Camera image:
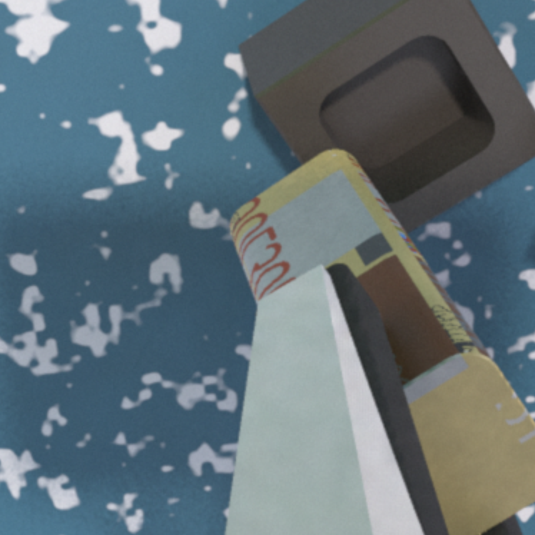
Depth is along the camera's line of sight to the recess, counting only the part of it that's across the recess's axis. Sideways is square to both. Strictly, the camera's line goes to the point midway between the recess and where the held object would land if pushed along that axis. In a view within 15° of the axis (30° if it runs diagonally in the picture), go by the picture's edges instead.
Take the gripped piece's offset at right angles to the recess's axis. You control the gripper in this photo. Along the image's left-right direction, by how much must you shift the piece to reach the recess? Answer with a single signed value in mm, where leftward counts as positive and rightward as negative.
-13.5 mm
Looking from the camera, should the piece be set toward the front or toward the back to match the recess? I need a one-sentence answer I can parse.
It should be set toward the front.
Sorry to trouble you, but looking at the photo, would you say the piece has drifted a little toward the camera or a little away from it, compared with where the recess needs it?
away
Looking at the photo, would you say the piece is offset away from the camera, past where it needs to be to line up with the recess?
Yes
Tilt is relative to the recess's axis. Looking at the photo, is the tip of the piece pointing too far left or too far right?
It's pointing too far left.
